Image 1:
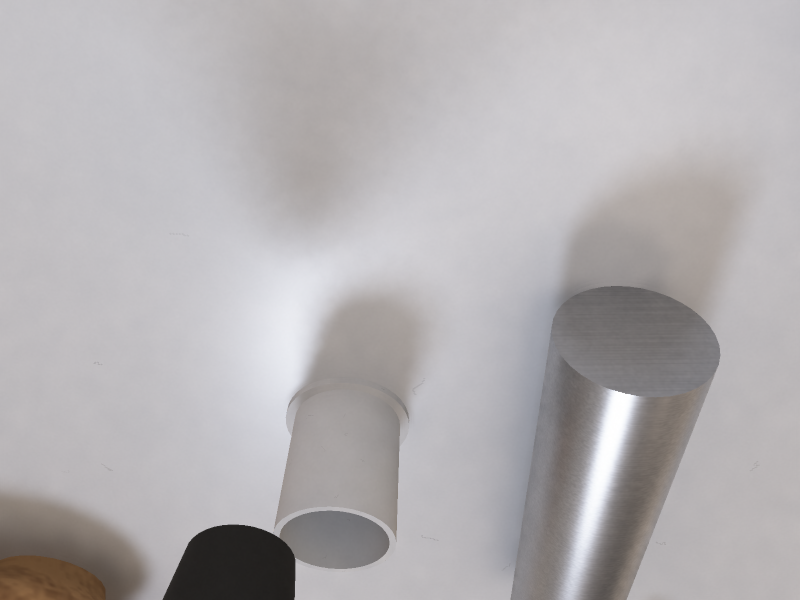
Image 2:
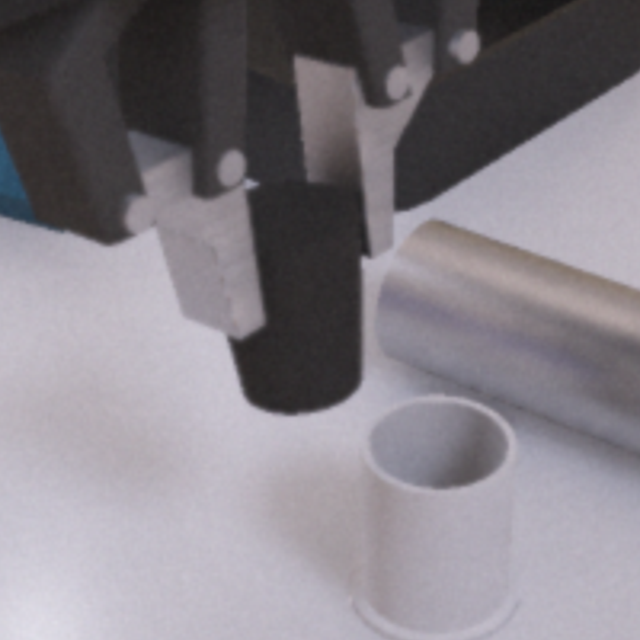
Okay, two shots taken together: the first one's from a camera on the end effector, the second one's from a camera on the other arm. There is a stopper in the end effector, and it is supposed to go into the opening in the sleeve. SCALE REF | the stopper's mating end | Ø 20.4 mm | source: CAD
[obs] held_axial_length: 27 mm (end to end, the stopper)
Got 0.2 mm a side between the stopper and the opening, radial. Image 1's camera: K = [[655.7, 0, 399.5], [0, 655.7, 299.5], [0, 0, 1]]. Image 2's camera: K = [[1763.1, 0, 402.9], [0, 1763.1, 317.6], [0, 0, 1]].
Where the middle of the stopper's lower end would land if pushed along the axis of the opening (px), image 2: (304, 449)
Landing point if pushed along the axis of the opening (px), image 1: (255, 492)
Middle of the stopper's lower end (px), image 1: (240, 560)
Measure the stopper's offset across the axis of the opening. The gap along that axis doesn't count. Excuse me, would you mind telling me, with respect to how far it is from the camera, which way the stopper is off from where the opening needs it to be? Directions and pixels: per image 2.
Too near the camera
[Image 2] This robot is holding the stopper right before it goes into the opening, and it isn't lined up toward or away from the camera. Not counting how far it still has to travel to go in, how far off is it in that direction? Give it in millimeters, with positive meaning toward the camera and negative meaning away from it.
+1 mm
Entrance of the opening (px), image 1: (334, 541)
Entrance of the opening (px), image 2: (438, 443)
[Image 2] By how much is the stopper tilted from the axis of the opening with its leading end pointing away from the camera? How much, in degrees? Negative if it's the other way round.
-6
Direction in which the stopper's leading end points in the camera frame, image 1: [0.00, -0.53, 0.84]
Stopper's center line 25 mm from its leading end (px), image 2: (281, 227)
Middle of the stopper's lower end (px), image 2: (302, 382)
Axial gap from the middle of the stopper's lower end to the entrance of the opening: 12 mm
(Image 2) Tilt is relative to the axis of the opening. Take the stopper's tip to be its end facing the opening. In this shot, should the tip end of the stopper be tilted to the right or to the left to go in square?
It should be tilted to the left.
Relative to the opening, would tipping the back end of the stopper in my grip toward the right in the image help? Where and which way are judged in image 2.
Yes
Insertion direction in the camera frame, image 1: [0.03, -0.64, 0.77]
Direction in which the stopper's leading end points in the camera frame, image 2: [0.09, 0.87, 0.49]
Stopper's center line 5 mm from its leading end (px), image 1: (234, 589)
